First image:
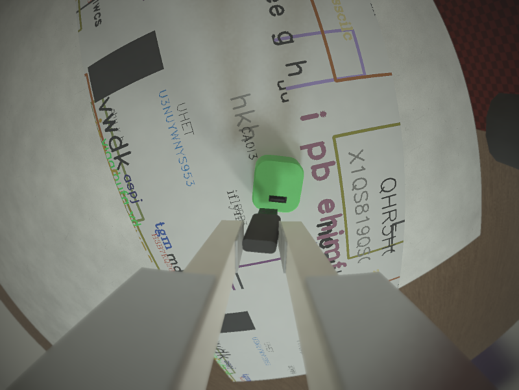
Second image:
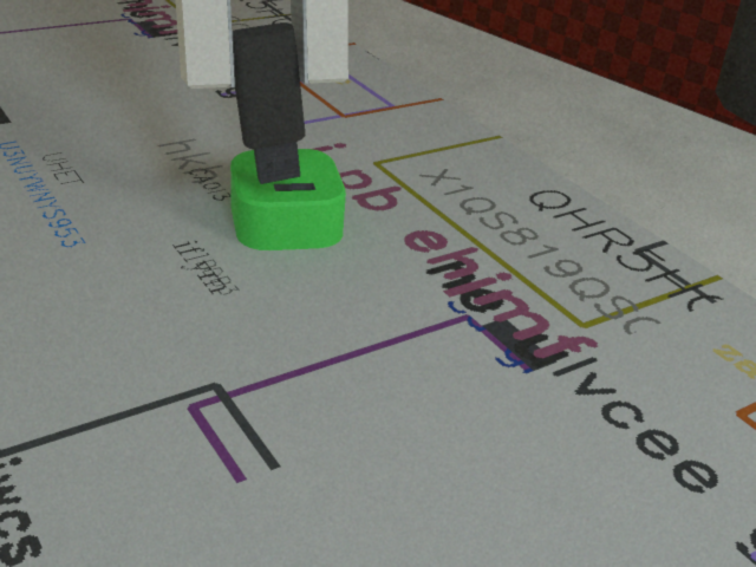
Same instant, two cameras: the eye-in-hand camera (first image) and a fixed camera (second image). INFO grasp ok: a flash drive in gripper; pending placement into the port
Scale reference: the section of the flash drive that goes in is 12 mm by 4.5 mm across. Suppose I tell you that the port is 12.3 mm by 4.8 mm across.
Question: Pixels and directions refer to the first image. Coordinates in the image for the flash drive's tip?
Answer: (268, 211)
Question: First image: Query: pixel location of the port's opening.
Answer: (277, 199)
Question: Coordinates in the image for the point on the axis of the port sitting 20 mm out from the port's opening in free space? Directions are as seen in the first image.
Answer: (279, 211)
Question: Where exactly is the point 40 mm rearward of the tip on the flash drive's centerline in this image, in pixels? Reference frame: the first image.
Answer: (259, 242)
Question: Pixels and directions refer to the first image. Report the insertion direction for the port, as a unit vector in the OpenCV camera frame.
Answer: [0.02, -0.34, 0.94]
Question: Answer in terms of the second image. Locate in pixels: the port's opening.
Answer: (294, 187)
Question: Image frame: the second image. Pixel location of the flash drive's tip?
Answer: (279, 177)
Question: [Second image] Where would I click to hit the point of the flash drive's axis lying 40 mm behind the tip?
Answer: (262, 44)
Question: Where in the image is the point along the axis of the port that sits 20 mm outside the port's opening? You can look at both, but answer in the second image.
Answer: (297, 125)
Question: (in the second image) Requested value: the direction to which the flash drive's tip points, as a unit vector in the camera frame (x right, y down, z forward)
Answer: [0.05, 0.81, 0.58]
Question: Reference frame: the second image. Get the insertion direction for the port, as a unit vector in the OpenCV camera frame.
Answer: [-0.08, 0.83, 0.55]
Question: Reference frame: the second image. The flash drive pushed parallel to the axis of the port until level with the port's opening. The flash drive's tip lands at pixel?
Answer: (278, 198)
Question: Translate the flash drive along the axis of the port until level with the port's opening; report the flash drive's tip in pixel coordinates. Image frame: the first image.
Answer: (268, 207)
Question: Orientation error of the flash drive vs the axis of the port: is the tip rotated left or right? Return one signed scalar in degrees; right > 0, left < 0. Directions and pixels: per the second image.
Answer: 8
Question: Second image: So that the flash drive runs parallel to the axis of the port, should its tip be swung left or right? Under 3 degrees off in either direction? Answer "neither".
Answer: Left
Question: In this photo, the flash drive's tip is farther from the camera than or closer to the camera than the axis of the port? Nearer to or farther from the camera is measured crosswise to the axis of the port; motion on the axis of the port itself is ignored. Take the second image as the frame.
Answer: Closer
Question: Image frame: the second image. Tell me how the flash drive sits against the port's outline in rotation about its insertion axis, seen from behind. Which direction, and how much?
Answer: Counterclockwise, 5 degrees
